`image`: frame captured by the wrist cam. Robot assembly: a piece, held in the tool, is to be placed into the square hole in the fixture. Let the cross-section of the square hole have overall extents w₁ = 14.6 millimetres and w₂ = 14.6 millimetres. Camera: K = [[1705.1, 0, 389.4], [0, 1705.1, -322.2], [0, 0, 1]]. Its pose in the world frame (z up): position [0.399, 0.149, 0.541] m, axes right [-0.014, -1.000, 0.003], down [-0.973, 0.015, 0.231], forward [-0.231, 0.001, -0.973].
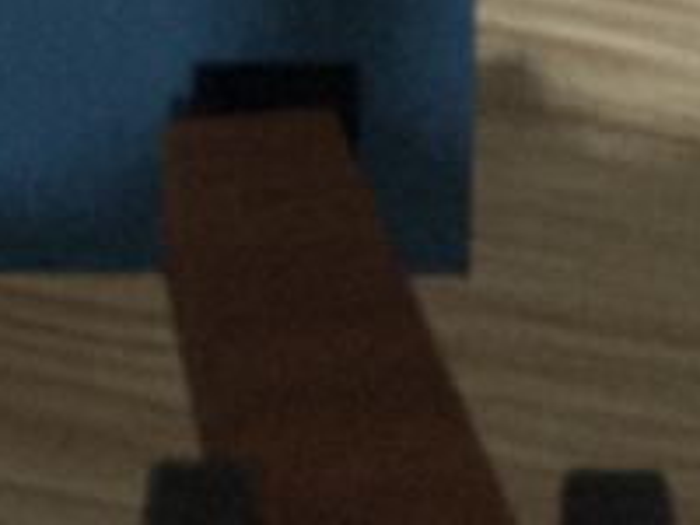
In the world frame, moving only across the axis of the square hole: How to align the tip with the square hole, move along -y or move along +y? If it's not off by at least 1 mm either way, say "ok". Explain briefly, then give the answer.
Move right ≈ 1.8 mm, along [-0.16, -0.99, 0.00]
Move farther from the camera ≈ -2.6 mm, along [-0.99, 0.16, 0.00]
y: 1.8 × -0.99 + -2.6 × 0.16 = -2.2 mm
Answer: -y
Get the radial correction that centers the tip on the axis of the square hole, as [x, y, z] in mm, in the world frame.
[2.3, -2.2, 0.0]
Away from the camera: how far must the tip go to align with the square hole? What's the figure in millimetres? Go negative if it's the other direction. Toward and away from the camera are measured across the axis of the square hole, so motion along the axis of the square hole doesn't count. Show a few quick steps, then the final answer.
Tip at (247, 191), square hole at (275, 138)
Gap along the axis ≈ 4.8 mm
Pushed straight in, it lands at (251, 163)
Its miss has a component of 27.2 px farther from the camera
Scale that way ≈ 10.47 px/mm
Offset = 27.2 / 10.47 = 2.6 mm
Answer: -2.6
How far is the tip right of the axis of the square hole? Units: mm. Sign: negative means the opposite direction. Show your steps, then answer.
Tip at (247, 191), square hole at (275, 138)
Gap along the axis ≈ 4.8 mm
Pushed straight in, it lands at (251, 163)
Its miss has a component of 20.4 px left
Scale that way ≈ 11.53 px/mm
Offset = 20.4 / 11.53 = 1.8 mm
Answer: -1.8
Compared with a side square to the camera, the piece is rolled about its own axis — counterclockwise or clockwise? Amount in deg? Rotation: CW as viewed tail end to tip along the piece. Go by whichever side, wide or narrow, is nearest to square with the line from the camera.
16° clockwise
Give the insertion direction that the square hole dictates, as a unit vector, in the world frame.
[0.00, 0.00, -1.00]
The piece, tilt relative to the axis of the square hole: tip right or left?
left
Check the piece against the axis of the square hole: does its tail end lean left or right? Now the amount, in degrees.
14° right
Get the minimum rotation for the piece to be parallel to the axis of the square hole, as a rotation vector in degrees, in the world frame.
[-14, 0, 0]
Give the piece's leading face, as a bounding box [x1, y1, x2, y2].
[162, 107, 330, 276]
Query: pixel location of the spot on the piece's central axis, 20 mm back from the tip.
(291, 331)
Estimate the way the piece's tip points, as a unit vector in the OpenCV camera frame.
[-0.24, -0.23, 0.94]
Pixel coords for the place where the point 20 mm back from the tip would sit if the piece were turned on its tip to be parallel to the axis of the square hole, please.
(225, 335)
